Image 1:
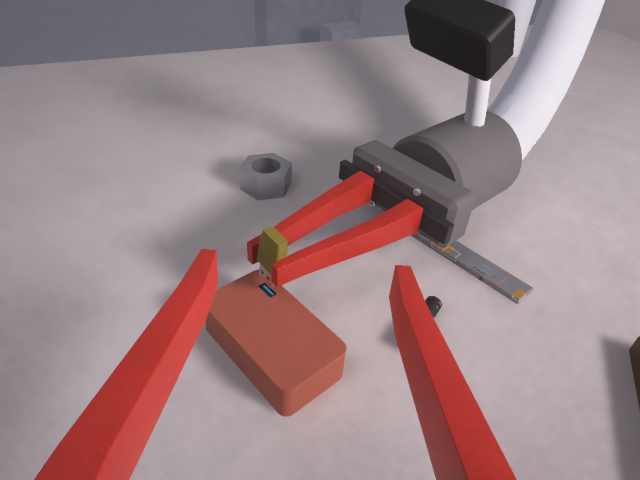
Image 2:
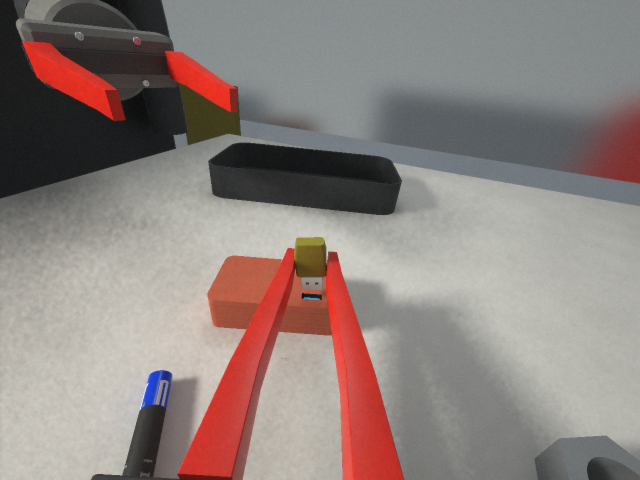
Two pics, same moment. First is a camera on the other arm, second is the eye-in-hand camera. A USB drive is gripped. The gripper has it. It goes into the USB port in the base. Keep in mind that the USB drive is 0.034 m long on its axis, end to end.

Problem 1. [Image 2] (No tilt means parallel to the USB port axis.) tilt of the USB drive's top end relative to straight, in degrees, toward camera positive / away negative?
+6°
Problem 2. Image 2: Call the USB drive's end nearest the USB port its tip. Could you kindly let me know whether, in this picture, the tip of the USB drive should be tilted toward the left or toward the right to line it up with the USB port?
The tip should be tilted toward the left.
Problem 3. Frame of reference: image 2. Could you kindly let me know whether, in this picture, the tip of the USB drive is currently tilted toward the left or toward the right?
The tip is tilted toward the right.
